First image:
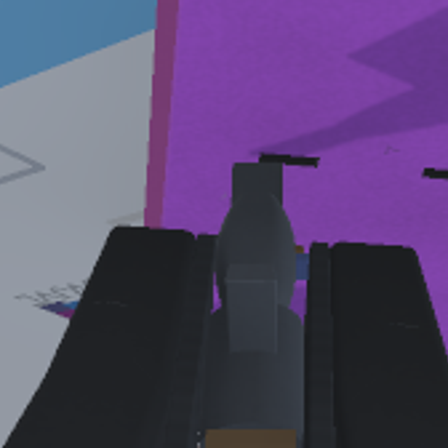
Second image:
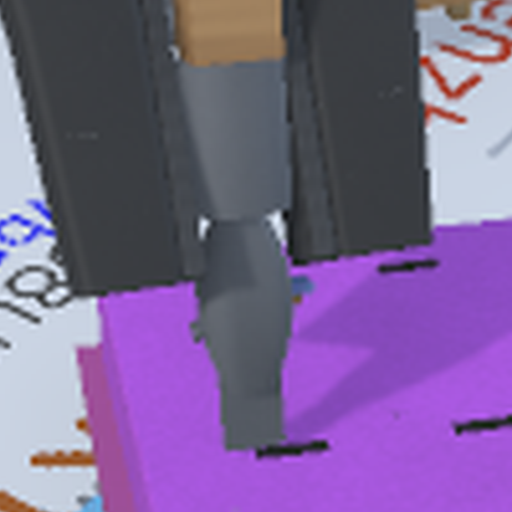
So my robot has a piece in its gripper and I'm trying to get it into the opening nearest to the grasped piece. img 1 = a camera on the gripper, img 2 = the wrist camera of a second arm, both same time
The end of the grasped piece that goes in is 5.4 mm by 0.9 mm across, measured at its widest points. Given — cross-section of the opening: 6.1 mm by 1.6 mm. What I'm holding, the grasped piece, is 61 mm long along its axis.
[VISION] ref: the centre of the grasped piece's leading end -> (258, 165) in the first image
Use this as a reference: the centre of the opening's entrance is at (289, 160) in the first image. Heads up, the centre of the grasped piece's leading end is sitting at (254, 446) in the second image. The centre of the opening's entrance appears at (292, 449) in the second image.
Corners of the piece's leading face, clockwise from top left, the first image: (232, 162), (283, 162), (283, 167), (233, 167)
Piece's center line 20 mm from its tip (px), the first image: (254, 317)
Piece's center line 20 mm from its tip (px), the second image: (239, 221)
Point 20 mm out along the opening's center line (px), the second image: (285, 244)
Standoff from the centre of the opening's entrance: 0.9 mm
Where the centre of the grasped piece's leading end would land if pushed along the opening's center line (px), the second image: (255, 455)
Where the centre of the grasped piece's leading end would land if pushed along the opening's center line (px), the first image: (258, 157)
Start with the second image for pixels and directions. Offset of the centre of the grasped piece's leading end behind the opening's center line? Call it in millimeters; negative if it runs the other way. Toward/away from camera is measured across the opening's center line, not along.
-0.7
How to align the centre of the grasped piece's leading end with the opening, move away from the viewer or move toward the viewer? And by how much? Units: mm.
0.7 mm away
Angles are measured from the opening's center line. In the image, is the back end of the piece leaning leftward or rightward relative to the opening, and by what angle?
Leftward, 2°
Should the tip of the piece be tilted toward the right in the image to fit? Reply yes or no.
no
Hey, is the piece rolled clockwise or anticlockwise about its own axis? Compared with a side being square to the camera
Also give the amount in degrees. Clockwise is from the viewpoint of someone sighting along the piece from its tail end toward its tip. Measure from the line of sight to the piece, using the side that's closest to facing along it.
Unclear from this view: probably between 7 degrees clockwise and 29 degrees anticlockwise. I'd look again from closer, or from another side.
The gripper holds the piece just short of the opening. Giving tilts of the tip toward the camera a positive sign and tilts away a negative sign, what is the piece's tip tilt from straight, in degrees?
+13°
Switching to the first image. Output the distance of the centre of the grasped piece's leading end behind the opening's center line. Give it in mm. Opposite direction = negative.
-0.1
